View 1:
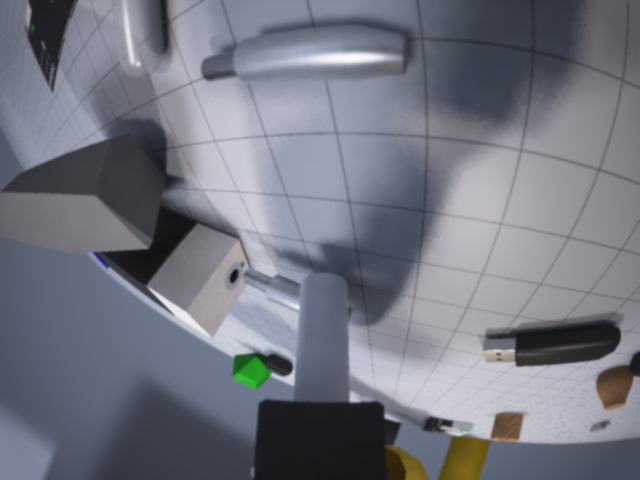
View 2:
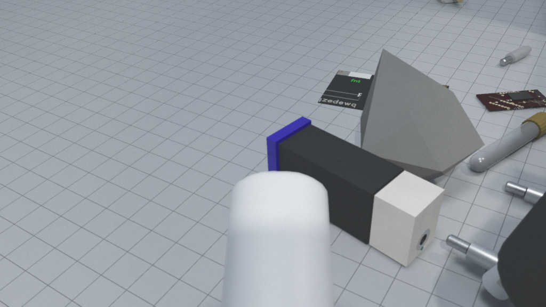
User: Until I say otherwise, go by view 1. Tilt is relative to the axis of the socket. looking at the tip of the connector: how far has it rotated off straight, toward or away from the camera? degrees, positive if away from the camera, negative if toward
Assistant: +2°
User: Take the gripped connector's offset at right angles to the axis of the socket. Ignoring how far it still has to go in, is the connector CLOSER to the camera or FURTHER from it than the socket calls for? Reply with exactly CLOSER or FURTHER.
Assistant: CLOSER
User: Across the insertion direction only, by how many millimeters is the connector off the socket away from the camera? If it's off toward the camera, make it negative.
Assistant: -7.2 mm
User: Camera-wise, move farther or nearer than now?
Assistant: Farther
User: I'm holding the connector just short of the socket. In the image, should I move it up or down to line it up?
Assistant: down
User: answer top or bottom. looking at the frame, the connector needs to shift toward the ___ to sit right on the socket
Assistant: bottom
